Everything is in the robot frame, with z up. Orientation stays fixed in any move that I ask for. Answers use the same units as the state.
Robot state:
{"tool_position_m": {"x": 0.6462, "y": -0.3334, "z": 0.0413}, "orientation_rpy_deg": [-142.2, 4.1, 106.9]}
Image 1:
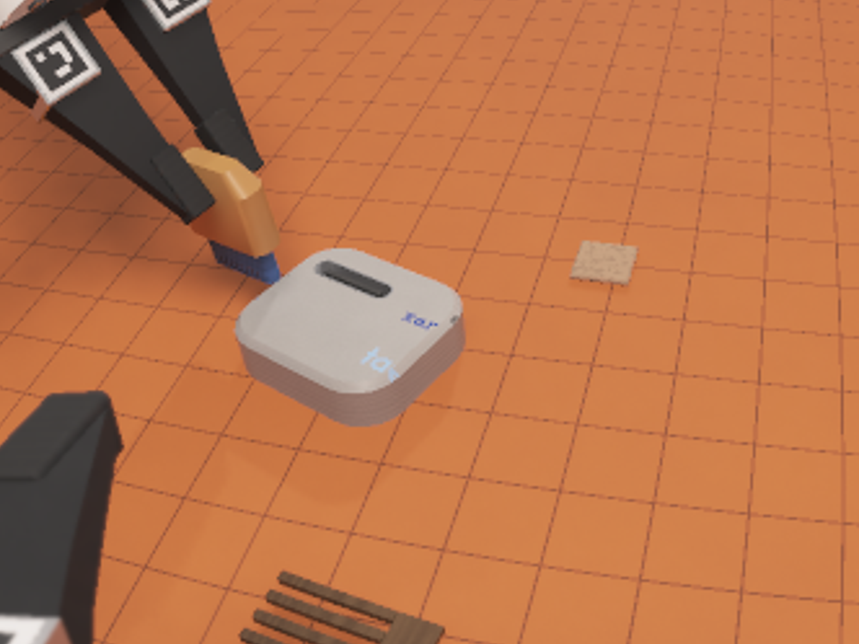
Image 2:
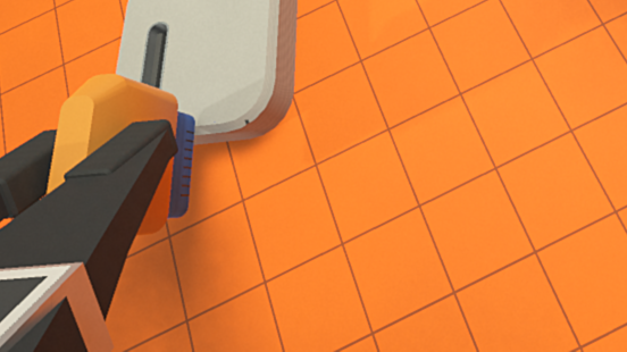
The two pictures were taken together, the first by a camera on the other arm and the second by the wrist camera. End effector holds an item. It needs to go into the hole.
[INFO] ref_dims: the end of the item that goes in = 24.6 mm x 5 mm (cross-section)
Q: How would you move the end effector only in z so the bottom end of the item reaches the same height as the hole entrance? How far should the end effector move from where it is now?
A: {"x": 0.0000, "y": 0.0000, "z": -0.0017}
